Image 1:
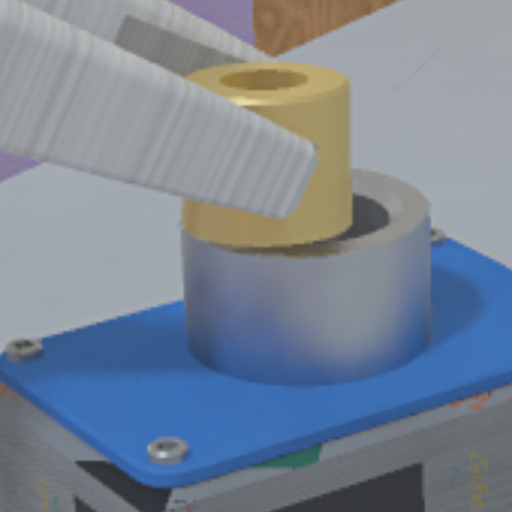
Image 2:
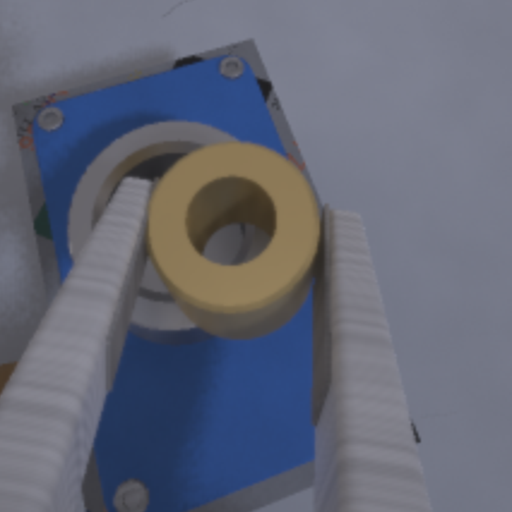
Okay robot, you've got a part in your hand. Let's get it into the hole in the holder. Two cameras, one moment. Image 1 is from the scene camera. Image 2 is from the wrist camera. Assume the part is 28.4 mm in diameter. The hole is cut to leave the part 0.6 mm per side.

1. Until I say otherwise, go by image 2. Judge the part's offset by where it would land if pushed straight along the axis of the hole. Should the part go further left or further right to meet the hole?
left
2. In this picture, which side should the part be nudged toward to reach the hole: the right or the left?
It should be nudged toward the left.
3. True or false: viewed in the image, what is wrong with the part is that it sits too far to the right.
True
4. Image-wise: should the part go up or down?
Up
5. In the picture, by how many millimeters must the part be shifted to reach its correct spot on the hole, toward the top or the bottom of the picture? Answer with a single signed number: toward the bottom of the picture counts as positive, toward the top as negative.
-9.7 mm
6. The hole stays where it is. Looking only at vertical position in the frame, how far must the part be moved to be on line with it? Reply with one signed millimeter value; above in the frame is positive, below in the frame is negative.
+9.7 mm
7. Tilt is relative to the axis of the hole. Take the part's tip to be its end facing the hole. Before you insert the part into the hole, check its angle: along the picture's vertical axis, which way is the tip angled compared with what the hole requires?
Down
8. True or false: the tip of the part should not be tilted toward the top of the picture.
False
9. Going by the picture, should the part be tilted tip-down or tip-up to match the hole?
tip-up
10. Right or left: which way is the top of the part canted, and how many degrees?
Left, 5 degrees
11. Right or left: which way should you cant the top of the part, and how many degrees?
Right, 5 degrees
